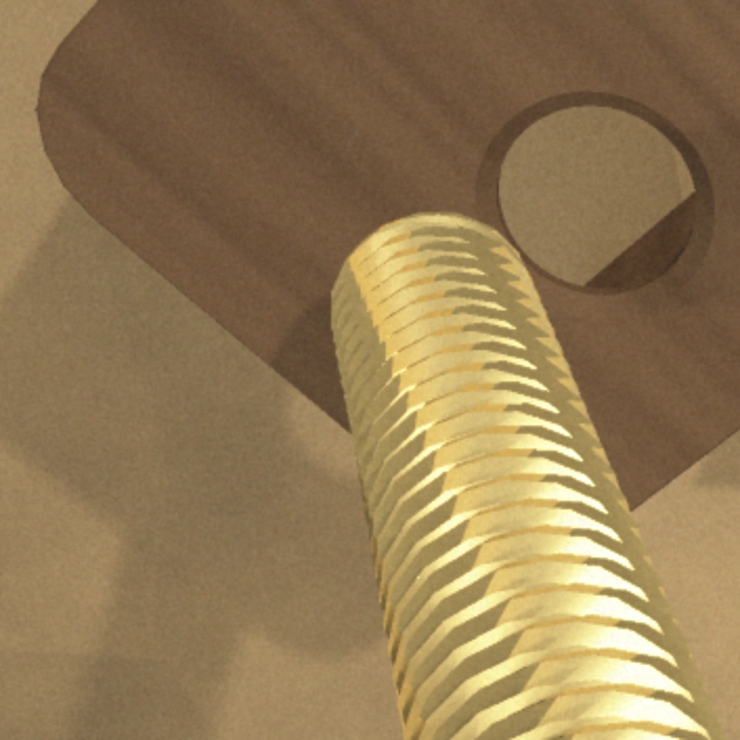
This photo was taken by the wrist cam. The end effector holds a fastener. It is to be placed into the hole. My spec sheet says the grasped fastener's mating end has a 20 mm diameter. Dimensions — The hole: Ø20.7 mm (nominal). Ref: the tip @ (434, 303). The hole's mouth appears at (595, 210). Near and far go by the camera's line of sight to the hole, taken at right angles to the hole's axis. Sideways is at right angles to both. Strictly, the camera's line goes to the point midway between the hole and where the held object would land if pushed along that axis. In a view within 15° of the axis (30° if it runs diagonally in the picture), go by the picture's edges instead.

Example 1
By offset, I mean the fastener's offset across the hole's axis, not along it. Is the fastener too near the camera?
No
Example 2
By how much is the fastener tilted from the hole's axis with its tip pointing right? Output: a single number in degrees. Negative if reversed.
-16
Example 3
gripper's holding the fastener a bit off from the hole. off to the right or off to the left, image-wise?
to the left
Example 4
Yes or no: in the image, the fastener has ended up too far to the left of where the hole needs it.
Yes
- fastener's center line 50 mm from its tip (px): (520, 597)
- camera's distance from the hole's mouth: 16.3 cm
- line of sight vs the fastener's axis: 26°
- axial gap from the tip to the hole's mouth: 13 mm
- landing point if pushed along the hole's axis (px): (455, 250)
